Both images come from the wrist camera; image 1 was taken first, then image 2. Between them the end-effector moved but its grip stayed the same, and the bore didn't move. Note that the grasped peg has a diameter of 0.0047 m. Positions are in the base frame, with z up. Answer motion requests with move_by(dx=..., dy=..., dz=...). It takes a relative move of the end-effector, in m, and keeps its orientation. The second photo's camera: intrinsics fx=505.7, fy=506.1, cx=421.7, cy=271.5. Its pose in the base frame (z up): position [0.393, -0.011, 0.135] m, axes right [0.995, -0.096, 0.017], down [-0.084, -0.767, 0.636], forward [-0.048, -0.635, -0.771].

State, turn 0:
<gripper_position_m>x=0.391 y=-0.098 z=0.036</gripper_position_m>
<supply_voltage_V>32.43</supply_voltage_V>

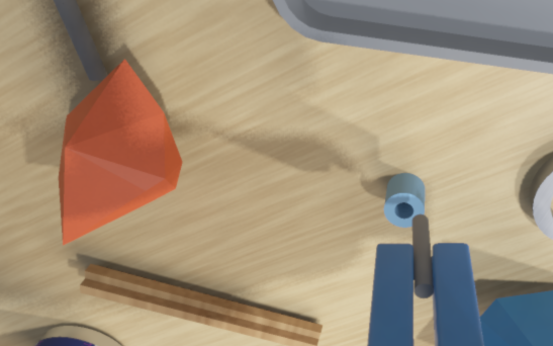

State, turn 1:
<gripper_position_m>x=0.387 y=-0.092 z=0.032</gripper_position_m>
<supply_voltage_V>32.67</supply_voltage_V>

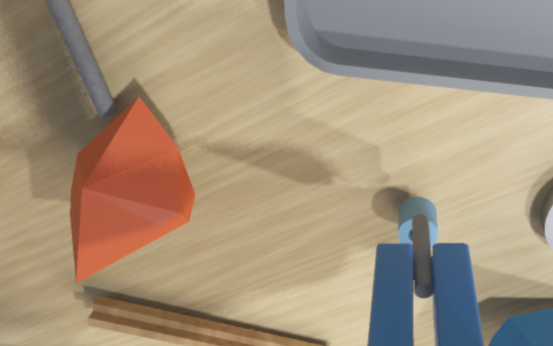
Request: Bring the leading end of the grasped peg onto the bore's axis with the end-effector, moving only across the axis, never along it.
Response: move_by(dx=-0.001, dy=-0.008, dz=0.000)
